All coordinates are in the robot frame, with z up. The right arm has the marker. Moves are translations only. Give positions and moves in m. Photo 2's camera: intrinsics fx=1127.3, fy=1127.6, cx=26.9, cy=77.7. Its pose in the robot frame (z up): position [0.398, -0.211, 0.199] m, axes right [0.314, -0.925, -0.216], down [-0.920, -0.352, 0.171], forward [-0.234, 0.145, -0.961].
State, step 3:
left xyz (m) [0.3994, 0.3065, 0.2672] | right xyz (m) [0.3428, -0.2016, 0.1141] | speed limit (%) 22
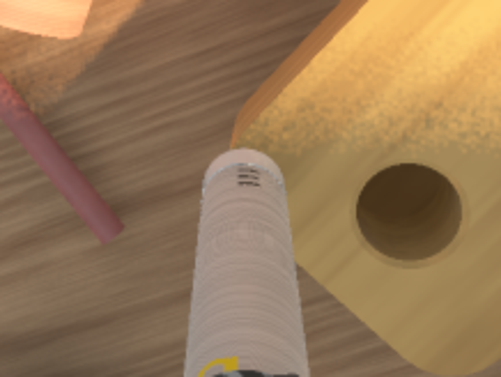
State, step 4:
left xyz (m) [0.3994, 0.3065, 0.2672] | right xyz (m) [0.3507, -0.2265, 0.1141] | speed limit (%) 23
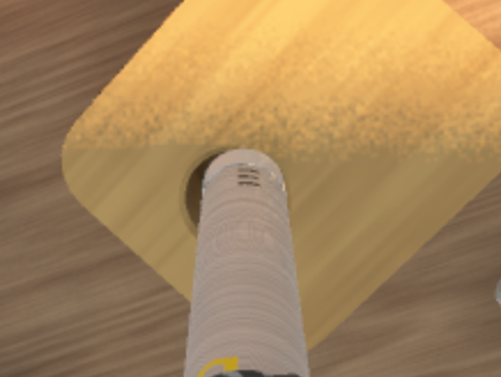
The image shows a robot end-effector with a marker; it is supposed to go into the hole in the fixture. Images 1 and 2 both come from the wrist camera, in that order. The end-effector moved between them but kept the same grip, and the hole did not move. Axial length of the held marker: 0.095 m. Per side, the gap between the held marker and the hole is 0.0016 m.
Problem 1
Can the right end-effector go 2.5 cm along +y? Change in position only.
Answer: [0.0000, 0.0250, 0.0000]
